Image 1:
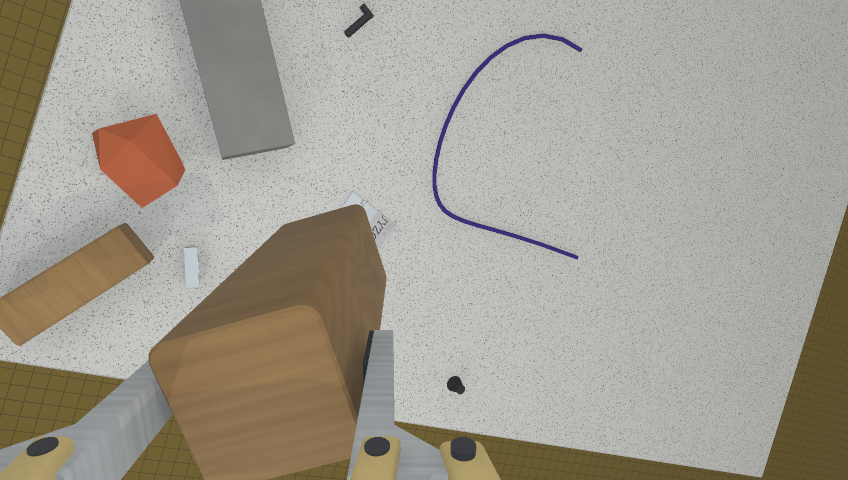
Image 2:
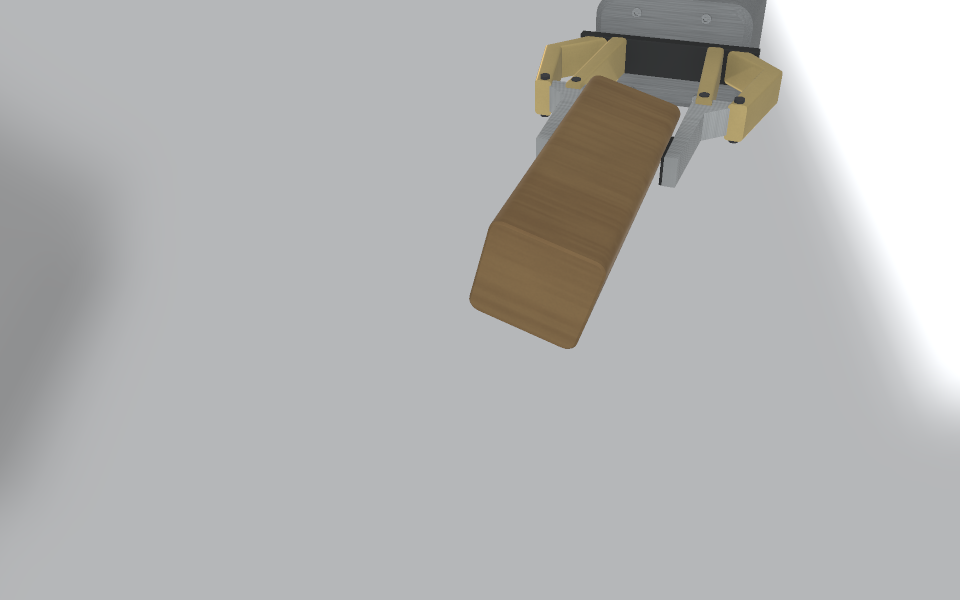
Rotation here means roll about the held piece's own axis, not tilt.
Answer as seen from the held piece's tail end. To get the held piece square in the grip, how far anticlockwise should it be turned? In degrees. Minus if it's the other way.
-15.9
